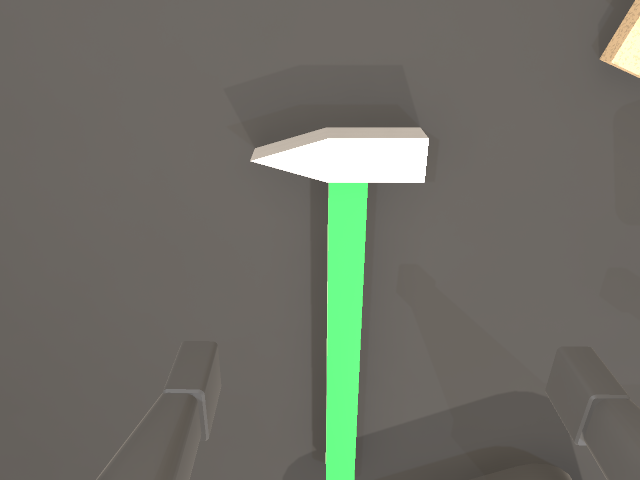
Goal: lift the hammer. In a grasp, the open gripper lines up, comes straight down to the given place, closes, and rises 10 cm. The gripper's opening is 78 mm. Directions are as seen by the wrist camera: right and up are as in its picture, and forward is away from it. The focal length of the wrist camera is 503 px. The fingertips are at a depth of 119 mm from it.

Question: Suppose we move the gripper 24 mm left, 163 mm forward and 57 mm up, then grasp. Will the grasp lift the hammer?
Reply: Yes.

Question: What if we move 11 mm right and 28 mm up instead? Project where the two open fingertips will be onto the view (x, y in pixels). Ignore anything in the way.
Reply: [268, 247] and [597, 253]

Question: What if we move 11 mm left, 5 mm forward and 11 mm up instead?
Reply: [176, 315] and [494, 320]

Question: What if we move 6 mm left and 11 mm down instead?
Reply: [195, 411] and [525, 415]
